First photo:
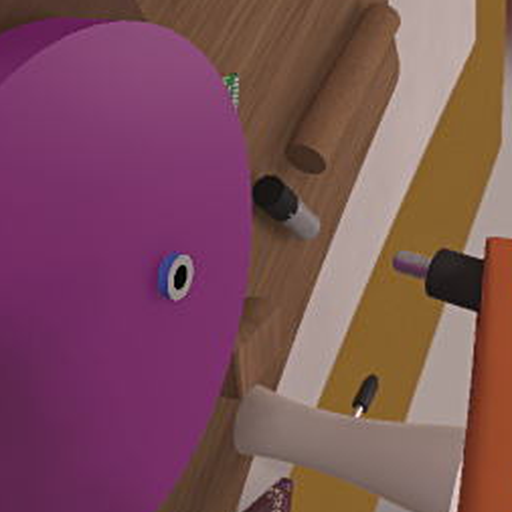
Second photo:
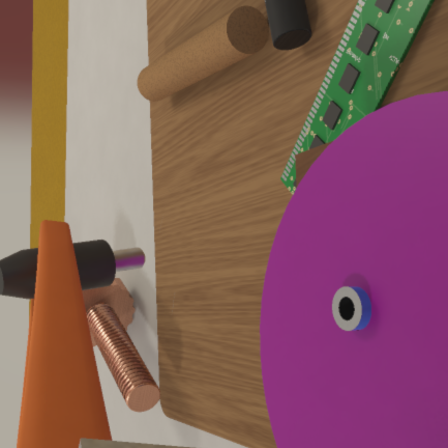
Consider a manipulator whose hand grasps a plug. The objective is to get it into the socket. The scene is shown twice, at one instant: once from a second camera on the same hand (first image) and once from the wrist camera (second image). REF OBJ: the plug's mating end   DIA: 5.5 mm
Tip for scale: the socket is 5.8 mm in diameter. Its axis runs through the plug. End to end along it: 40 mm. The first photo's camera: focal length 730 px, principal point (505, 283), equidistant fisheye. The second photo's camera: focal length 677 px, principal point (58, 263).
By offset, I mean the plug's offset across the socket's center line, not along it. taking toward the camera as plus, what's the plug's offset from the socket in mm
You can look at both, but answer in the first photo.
-21.7 mm
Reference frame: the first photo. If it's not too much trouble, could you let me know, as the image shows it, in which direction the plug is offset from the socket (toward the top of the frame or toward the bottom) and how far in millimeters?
Toward the top of the frame, 15.4 mm
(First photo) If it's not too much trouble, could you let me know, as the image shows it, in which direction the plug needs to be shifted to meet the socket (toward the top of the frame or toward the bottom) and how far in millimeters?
Toward the bottom of the frame, 15.4 mm
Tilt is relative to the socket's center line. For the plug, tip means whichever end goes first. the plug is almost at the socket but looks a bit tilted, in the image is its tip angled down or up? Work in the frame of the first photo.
its tip is angled up.
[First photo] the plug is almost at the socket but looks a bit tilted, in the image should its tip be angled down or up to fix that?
its tip should be angled down.
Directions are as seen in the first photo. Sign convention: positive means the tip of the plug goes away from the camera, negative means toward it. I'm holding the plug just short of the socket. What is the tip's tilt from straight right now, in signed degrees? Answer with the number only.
10
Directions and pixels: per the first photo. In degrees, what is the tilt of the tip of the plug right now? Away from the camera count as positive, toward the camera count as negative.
+10°
